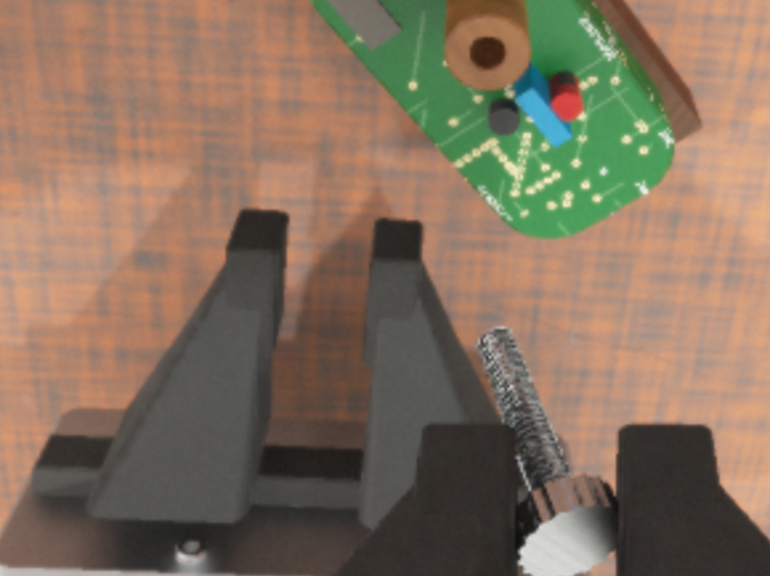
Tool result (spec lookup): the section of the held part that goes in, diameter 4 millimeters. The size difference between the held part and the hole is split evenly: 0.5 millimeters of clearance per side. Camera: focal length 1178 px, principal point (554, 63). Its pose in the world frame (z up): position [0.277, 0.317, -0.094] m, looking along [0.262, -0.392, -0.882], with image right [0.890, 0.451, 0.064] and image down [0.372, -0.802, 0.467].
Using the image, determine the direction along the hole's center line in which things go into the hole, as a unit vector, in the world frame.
[0.00, 0.00, -1.00]

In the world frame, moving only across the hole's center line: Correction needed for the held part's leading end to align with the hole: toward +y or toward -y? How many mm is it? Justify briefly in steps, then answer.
Move to the right ≈ 0.1 mm, along [0.89, 0.45, 0.00]
Move away from the viewer ≈ -2.8 mm, along [0.45, -0.89, 0.00]
y: 0.1 × 0.45 + -2.8 × -0.89 = 2.5 mm
Final answer: 2.5 mm +y

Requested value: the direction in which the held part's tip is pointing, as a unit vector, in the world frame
[-0.28, -0.02, -0.96]

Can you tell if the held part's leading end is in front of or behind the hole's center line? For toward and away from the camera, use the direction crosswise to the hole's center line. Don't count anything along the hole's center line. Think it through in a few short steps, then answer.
Tip at (495, 339), hole at (487, 54)
Gap along the axis ≈ 56.0 mm
Pushed straight in, it lands at (487, 71)
Its miss has a component of 17.8 px away from the viewer
Scale that way ≈ 6.3 px/mm
Offset = 17.8 / 6.3 = 2.8 mm
Final answer: Behind

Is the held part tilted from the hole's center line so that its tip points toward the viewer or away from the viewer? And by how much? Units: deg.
6 deg toward

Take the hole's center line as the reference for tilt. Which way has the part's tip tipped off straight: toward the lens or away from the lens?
Toward the lens, by 6°.

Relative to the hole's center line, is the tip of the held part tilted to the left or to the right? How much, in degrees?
15 deg left

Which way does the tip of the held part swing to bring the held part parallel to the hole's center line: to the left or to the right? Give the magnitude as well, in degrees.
15 deg right

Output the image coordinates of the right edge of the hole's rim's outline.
(505, 53)

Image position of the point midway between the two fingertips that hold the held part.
(566, 485)

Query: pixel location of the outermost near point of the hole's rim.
(487, 37)

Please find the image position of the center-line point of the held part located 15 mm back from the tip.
(541, 460)

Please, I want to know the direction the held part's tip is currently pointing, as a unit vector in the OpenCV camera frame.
[-0.32, -0.54, 0.78]

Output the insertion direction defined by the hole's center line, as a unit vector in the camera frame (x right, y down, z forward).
[-0.06, -0.47, 0.88]

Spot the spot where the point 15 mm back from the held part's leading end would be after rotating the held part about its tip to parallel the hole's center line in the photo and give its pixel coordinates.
(498, 454)

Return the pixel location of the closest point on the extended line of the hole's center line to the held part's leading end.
(495, 317)

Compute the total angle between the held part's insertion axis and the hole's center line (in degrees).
16
